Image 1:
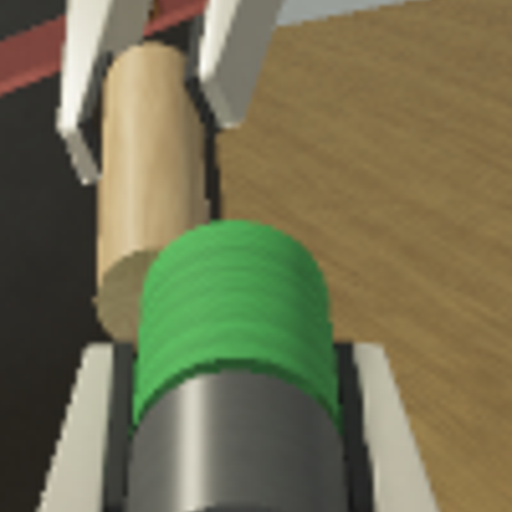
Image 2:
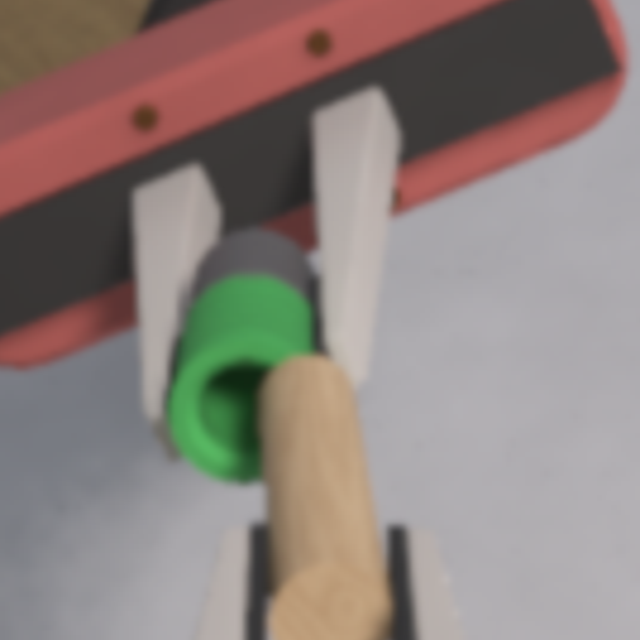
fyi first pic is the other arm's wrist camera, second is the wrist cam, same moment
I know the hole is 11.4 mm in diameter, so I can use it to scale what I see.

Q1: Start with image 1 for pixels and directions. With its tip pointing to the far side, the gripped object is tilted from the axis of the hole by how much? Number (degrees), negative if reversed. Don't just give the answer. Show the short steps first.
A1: Tip at (154, 301)
30 mm back along its center line: (152, 155)
If it were straight, that would be at (163, 150)
The difference has a component of 5.3 px to the far side
At about 8.19 px/mm, that's 5.3 / 8.19 = 0.6 mm
Its tail end leans asin(0.6 / 30) = 1° that way, so its tip points to the near side
Answer: -1

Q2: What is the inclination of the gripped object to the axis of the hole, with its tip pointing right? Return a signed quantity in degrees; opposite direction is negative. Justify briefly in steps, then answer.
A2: Tip at (154, 301)
30 mm back along its center line: (152, 155)
If it were straight, that would be at (163, 150)
The difference has a component of 11.2 px left
At about 9.07 px/mm, that's 11.2 / 9.07 = 1.2 mm
Its tail end leans asin(1.2 / 30) = 2° that way, so its tip points right
Answer: 2

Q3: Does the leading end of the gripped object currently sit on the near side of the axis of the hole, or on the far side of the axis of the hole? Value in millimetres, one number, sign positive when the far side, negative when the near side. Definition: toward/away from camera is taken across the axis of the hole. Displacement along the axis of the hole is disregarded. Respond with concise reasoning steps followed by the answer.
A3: Image 1: tip at (154, 301), hole at (235, 304)
Image 2: tip at (307, 400), hole at (244, 413)
Let g be the gap along the axis, d the offset away from image 1's camera, and s the offset to the right in image 1
s ≈ -7.7 mm
In image 1 it looks 0.4 mm out along the axis: 0.53 g - 0.85 d - 0.03 s = 0.4
In image 2 it looks -1.9 mm out along the axis: 0.41 g + 0.79 d + 0.45 s = -1.9
Solving: g = 1.9 mm, d = 1.0 mm
Answer: 1.0
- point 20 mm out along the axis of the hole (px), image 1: (234, 198)
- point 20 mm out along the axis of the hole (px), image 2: (238, 492)
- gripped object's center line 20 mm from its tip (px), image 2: (316, 480)
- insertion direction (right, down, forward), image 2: [-0.01, -0.15, 0.99]
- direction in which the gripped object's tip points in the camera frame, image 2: [-0.05, -0.15, 0.99]
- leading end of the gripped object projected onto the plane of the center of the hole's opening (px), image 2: (307, 394)
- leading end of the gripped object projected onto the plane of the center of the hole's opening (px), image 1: (153, 311)

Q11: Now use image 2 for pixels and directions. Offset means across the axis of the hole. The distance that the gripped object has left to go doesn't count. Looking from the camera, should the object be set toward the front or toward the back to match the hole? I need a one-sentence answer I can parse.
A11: It should be set toward the back.

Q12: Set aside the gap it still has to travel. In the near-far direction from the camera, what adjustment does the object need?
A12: Move it farther from the camera.

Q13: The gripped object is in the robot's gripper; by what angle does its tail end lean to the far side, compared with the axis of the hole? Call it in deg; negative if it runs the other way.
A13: 0

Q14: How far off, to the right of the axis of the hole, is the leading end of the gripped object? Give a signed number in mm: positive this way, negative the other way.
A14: 7.3

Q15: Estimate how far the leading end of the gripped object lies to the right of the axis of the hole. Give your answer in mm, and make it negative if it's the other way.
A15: 7.3
